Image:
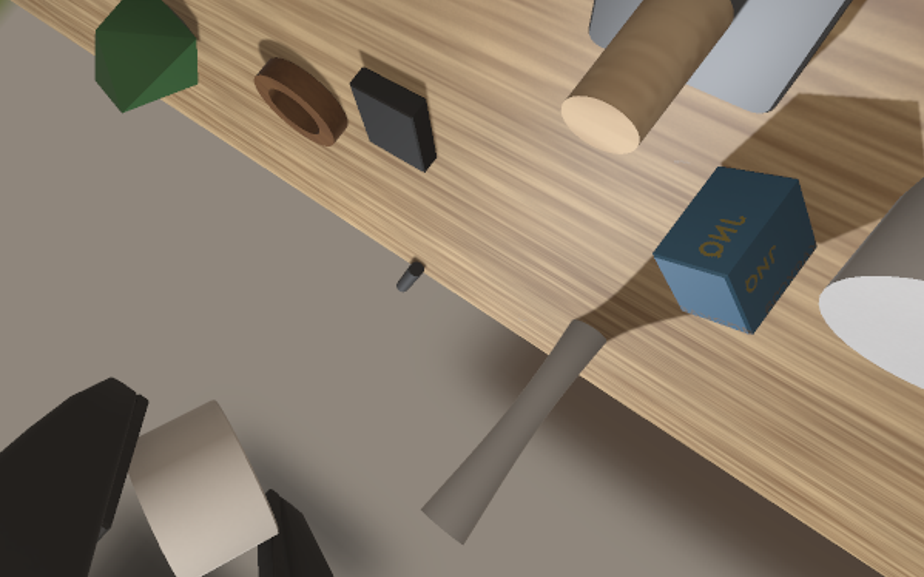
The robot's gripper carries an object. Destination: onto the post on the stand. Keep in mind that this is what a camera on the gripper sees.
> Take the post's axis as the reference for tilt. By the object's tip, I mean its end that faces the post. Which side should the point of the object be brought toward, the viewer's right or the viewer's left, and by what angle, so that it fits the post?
The viewer's left, 24°
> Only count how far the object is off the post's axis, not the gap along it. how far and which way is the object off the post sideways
12 mm left
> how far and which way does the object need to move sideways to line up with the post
12 mm right
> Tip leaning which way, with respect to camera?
Away from the camera.
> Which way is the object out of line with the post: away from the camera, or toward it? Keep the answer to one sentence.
It is out of line away from the camera.
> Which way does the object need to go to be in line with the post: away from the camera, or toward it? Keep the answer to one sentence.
It needs to go toward the camera.
